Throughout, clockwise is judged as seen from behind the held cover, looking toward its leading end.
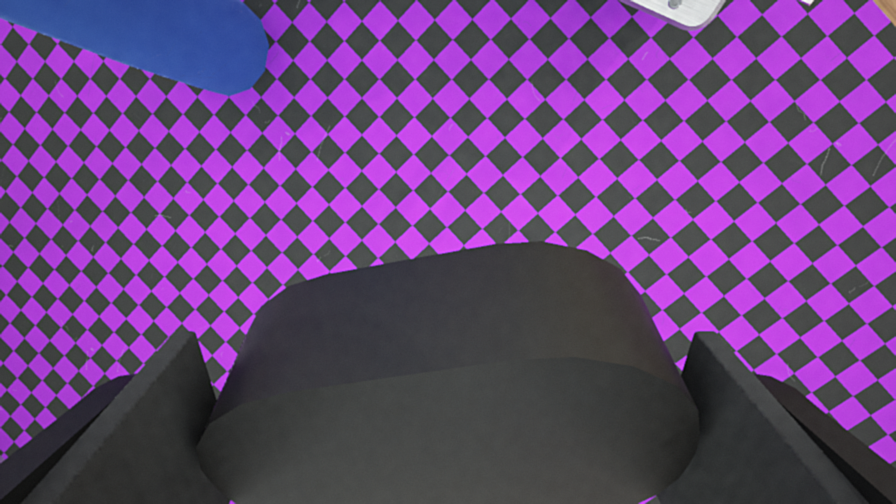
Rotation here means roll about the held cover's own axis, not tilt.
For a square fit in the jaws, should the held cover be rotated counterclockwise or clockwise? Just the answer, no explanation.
Clockwise

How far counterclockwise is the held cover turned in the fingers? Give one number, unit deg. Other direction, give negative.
13

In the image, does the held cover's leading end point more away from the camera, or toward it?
Away
